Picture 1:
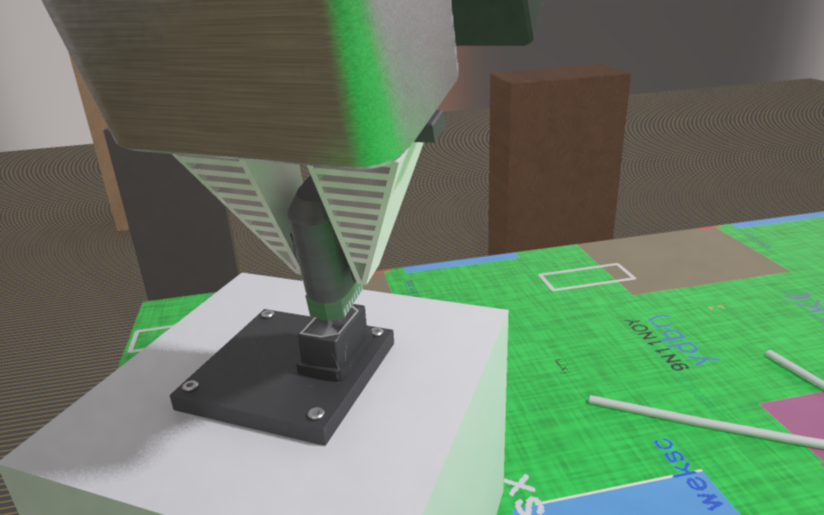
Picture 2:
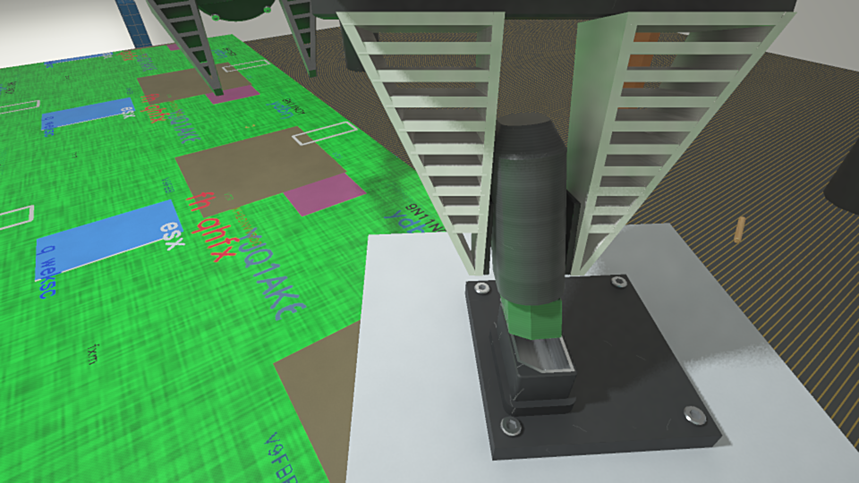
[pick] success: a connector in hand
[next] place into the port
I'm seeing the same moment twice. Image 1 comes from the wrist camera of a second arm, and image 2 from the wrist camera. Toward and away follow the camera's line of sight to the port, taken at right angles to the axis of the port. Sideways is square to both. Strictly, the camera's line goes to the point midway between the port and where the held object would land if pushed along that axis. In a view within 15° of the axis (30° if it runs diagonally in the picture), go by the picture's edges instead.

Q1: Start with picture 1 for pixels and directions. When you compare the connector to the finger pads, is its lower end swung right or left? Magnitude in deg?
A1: 7 deg left
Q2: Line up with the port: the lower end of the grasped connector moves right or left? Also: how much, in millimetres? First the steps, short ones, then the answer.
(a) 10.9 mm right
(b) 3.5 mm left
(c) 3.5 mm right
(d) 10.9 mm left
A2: Lower end at (339, 299), port at (332, 319)
Gap along the axis ≈ 9.5 mm
Pushed straight in, it lands at (341, 320)
Its miss has a component of 9.2 px right
Scale that way ≈ 2.61 px/mm
Offset = 9.2 / 2.61 = 3.5 mm
Final answer: b
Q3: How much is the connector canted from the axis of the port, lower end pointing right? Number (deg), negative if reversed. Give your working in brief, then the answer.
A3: Lower end at (339, 299)
30 mm back along its center line: (328, 239)
If it were straight, that would be at (331, 226)
The difference has a component of 4.3 px left
At about 2.87 px/mm, that's 4.3 / 2.87 = 1.5 mm
Its back end leans asin(1.5 / 30) = 3° that way, so its lower end points right
Final answer: +3
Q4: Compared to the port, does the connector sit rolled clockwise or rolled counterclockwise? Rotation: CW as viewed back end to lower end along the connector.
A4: clockwise
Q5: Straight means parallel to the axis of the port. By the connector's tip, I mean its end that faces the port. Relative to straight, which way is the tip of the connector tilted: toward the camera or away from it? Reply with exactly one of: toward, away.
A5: away
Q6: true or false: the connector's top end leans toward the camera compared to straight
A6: true
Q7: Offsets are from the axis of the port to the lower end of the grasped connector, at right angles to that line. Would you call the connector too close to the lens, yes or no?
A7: Yes
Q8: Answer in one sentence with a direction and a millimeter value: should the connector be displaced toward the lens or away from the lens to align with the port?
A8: It should be displaced 1.8 mm away from the lens.
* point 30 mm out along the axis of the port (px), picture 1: (324, 249)
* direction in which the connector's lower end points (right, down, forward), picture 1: [0.04, 0.74, 0.67]
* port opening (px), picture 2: (535, 334)
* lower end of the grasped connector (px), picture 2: (527, 314)
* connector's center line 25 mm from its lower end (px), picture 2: (525, 231)
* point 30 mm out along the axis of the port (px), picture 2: (554, 257)
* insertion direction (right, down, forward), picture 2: [0.01, 0.77, 0.63]
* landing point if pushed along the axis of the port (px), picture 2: (522, 335)
